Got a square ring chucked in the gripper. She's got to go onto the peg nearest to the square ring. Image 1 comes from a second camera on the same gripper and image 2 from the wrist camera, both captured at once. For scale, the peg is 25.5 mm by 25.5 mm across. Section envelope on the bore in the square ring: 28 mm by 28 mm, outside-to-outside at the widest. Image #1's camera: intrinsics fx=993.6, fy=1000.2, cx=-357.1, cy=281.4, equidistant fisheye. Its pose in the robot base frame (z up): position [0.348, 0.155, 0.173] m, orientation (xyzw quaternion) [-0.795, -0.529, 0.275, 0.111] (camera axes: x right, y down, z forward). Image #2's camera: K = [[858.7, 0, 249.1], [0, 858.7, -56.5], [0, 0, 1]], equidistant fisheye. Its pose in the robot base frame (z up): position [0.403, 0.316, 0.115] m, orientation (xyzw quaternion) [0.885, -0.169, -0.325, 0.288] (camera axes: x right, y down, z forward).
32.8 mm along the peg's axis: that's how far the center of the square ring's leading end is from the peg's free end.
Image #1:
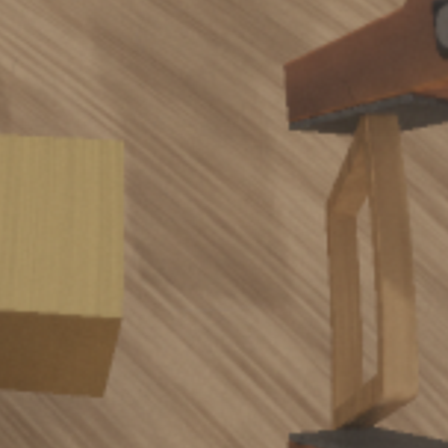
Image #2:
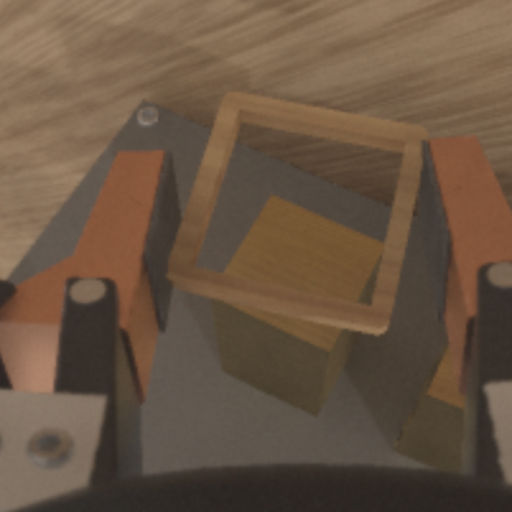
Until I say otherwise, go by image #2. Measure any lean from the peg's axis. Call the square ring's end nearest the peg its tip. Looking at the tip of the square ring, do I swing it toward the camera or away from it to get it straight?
Toward

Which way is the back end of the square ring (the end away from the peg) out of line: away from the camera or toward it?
Toward it

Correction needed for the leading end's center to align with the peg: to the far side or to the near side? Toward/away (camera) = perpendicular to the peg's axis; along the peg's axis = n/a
Far side

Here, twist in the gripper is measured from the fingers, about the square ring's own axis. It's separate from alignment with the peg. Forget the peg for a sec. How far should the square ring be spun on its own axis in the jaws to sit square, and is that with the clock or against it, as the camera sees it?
15 degrees against the clock

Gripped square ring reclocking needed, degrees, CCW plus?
+15°

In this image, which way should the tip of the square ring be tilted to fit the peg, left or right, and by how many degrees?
Left, 3 degrees

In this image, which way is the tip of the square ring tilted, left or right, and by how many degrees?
Right, 3 degrees

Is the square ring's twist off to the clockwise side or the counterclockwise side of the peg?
counterclockwise
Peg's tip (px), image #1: x=115, y=274
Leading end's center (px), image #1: x=351, y=285
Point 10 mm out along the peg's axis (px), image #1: x=186, y=278
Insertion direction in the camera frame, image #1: [-0.92, -0.06, 0.39]
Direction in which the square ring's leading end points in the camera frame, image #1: [-0.87, 0.00, 0.49]
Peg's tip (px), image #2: x=299, y=270
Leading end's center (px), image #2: x=302, y=213
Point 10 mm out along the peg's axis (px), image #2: x=300, y=248
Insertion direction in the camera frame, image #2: [0.02, 0.72, 0.70]
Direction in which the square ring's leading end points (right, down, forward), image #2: [0.09, 0.64, 0.77]
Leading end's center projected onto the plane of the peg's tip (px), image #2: x=297, y=291
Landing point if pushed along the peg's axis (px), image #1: x=118, y=269

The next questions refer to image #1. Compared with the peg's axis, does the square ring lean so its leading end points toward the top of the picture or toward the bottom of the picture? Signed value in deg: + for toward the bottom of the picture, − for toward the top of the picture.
4
